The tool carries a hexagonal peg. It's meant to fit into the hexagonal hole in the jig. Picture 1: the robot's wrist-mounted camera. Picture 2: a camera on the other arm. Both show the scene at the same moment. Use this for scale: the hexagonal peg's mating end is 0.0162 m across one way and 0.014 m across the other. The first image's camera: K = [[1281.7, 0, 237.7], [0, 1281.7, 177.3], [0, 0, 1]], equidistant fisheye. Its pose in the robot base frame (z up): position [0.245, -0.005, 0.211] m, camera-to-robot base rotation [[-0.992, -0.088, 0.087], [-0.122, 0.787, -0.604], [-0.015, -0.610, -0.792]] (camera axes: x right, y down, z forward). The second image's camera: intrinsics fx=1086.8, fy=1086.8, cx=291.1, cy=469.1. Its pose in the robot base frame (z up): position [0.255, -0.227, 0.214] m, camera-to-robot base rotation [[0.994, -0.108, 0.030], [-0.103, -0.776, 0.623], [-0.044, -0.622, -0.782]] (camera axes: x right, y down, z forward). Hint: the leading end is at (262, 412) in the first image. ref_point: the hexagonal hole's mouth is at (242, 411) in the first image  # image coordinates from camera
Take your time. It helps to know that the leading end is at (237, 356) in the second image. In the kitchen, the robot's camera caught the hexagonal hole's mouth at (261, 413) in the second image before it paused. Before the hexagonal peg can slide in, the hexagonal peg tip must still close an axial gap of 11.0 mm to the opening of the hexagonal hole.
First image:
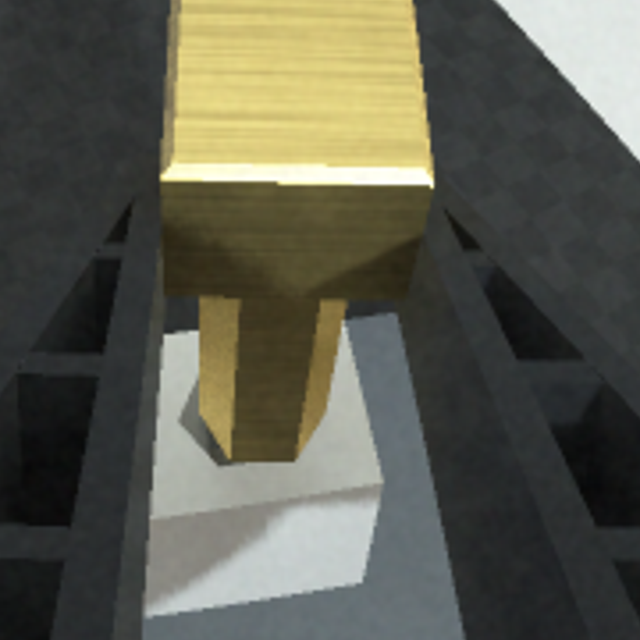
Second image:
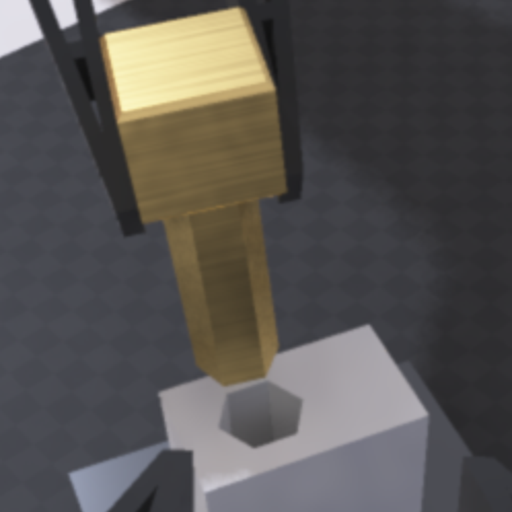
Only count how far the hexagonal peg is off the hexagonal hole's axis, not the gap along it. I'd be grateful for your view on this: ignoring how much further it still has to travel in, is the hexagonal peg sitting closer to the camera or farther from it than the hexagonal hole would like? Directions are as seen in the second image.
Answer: farther
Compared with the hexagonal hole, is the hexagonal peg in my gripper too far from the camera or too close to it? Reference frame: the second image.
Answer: It's too far from the camera.
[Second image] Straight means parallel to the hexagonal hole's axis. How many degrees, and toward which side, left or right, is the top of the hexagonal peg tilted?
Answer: 3 degrees, left
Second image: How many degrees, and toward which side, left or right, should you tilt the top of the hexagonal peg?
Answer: 3 degrees, right
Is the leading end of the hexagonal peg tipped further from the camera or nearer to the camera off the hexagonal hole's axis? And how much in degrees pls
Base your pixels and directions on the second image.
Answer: Further, 1°
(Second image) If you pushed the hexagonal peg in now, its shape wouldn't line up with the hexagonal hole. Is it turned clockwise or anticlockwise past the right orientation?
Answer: It's turned clockwise past it.
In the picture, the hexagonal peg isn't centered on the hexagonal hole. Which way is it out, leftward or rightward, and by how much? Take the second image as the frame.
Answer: Leftward, 3.3 mm
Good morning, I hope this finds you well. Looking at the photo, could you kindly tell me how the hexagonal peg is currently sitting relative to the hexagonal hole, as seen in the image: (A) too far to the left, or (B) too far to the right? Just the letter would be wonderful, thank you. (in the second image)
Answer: A
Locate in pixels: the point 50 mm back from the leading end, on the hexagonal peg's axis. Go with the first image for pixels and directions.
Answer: (286, 168)
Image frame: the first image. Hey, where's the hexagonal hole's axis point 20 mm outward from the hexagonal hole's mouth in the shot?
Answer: (240, 337)
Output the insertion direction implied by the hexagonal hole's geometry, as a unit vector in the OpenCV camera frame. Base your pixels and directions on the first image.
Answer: [0.02, 0.61, 0.79]
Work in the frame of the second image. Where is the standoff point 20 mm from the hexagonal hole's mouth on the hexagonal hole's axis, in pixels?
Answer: (253, 341)
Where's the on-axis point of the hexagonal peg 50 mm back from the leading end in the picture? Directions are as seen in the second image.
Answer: (197, 135)
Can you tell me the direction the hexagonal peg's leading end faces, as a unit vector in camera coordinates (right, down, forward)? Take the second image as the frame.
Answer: [0.09, 0.61, 0.79]
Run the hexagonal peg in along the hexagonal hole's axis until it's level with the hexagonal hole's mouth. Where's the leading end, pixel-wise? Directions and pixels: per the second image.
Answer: (242, 395)
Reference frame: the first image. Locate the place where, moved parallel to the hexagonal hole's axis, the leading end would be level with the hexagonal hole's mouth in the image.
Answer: (262, 449)
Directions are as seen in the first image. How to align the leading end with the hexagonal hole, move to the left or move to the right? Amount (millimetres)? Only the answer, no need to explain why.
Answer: Left, 2.6 mm
